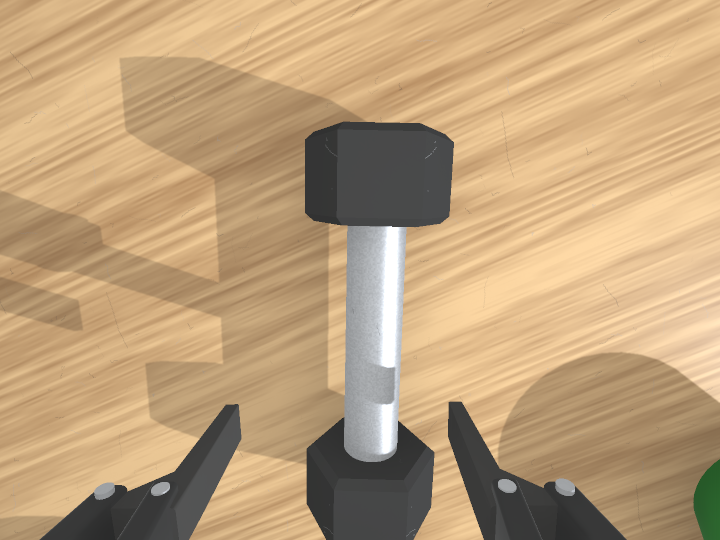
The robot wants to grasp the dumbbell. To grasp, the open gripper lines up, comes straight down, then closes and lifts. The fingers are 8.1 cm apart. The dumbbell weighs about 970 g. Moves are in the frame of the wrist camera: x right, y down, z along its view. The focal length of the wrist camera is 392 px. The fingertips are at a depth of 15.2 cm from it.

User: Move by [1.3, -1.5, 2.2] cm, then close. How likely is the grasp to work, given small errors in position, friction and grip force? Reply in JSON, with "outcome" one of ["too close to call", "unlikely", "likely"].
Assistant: {"outcome": "too close to call"}
